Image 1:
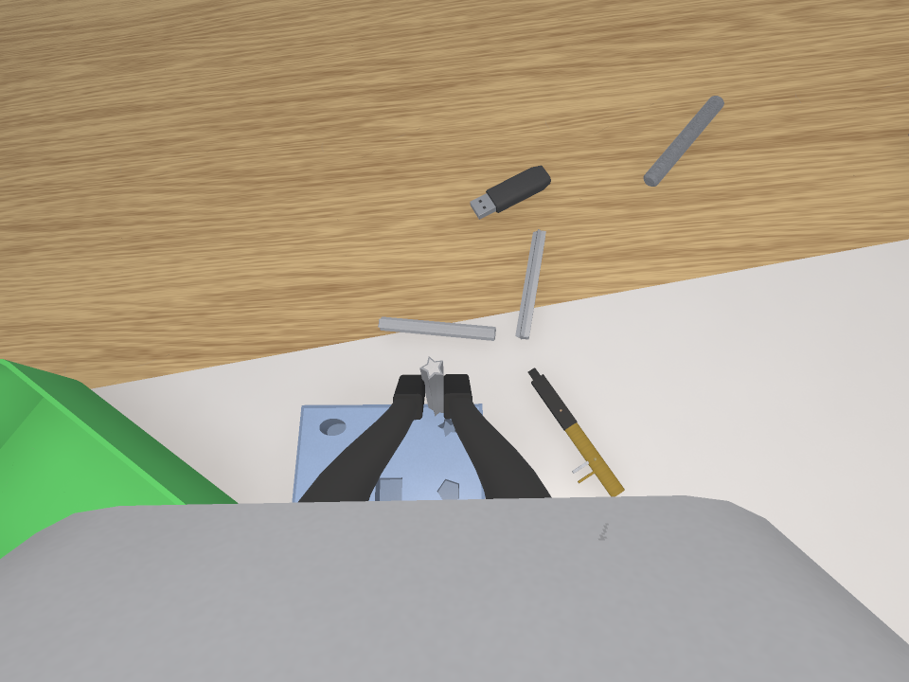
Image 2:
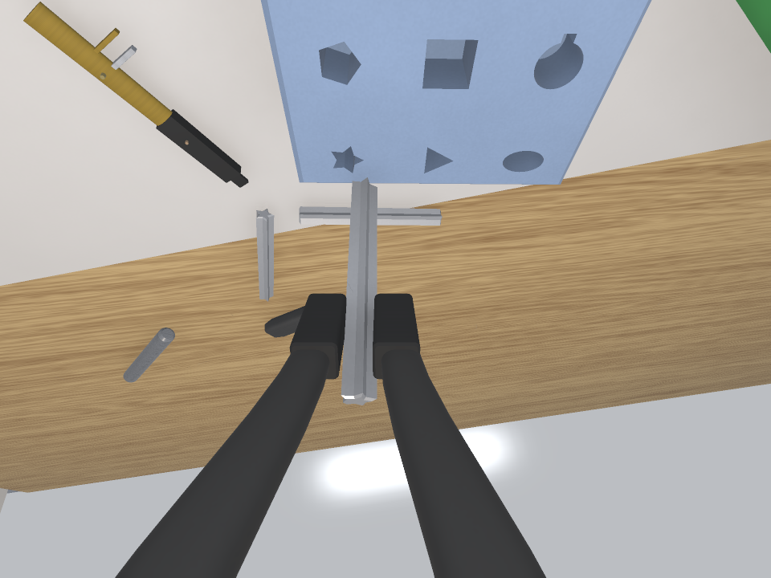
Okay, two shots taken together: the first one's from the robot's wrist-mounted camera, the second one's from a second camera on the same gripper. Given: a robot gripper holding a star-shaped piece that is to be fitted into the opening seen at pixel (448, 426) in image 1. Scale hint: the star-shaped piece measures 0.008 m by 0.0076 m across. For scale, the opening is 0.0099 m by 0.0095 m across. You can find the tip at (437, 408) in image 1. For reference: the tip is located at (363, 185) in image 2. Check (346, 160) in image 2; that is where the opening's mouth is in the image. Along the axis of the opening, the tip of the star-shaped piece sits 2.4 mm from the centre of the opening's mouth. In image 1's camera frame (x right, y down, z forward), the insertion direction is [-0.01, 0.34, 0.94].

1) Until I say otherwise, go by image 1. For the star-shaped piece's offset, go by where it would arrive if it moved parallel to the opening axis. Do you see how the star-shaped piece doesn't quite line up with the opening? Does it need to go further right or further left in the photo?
It needs to go further right.
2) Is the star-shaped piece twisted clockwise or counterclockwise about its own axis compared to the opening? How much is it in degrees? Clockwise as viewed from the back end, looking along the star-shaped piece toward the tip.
0°
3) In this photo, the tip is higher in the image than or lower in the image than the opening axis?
Higher
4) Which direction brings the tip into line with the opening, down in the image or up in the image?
Down
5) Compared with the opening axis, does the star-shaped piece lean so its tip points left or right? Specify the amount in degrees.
0°
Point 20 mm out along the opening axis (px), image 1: (448, 418)
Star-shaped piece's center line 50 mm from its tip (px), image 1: (434, 380)
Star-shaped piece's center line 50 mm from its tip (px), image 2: (359, 330)
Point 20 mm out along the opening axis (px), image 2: (342, 209)
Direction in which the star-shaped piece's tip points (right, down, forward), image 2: [-0.01, -0.83, 0.55]
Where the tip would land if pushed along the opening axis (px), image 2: (363, 180)
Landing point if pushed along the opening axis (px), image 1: (437, 409)
